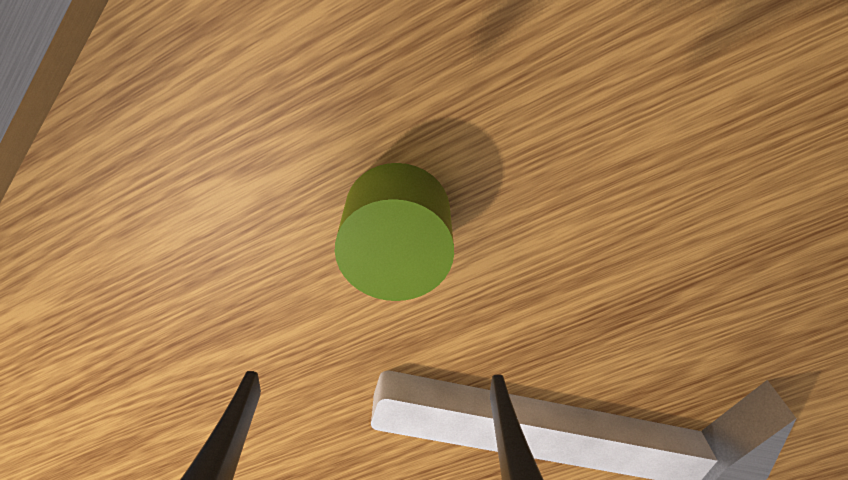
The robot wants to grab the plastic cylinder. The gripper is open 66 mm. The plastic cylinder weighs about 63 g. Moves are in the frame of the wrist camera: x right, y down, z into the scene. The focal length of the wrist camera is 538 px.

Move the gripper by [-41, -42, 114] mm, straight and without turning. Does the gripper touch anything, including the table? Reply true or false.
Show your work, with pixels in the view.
Path of the gripper's tip: [375, 383] to [313, 238]
Height above the table: 114 mm to -6 mm
After 83 mm, a finger hits the plastic cylinder at [406, 280].
Answer: true
